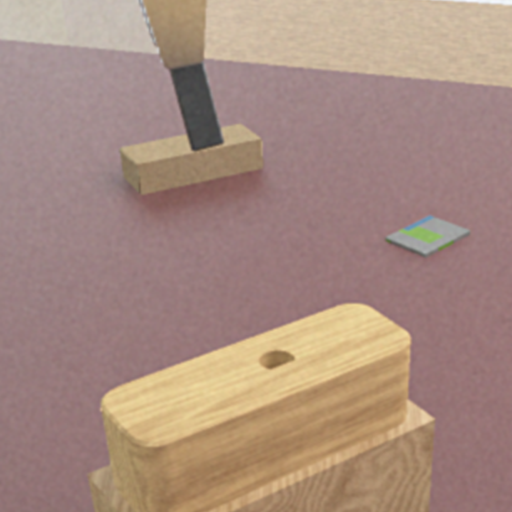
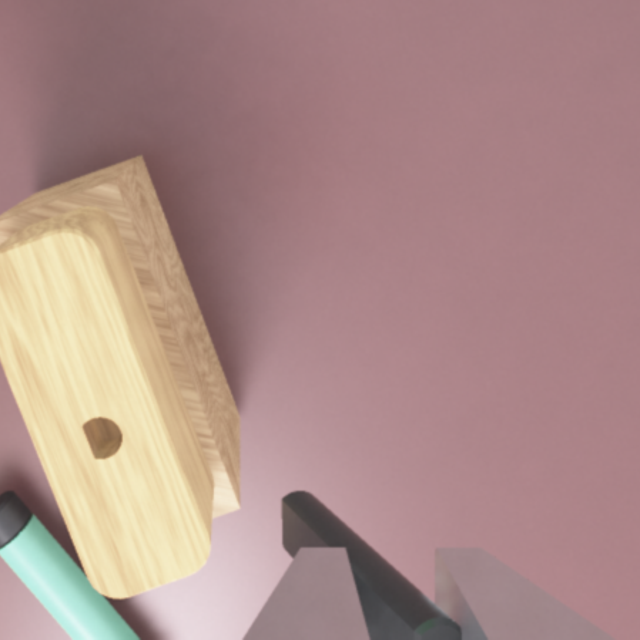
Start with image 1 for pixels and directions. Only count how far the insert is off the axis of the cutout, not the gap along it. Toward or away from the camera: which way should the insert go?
Toward the camera
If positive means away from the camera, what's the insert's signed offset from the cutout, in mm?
+35.0 mm
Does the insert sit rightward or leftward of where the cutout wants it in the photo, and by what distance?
Leftward, 13.5 mm
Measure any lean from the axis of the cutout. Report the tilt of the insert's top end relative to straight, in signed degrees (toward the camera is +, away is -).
-18°
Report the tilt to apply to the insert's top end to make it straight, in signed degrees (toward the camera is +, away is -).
+18°
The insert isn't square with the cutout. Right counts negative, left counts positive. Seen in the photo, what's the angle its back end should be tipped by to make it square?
-11°
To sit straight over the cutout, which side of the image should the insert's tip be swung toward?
Left
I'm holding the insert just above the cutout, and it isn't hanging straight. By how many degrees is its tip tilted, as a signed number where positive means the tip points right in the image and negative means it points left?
11°
